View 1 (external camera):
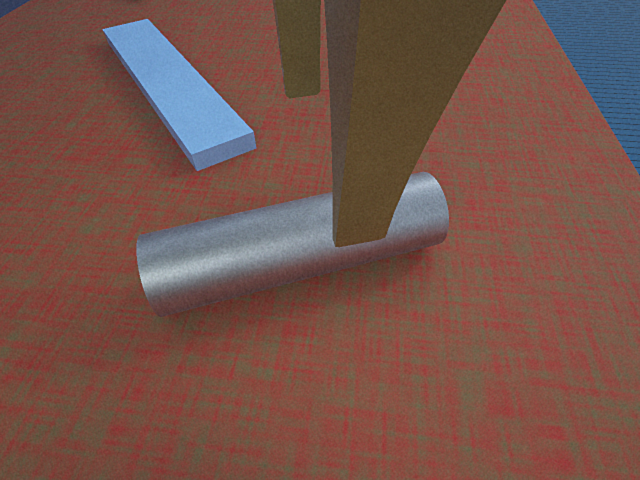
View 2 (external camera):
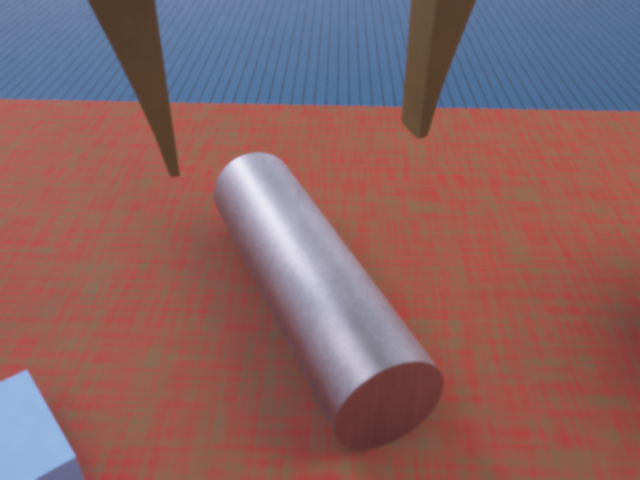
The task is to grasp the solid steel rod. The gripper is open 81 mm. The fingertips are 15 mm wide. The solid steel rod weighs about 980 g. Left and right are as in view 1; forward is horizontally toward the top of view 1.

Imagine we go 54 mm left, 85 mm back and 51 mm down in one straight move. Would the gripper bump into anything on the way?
Yes.
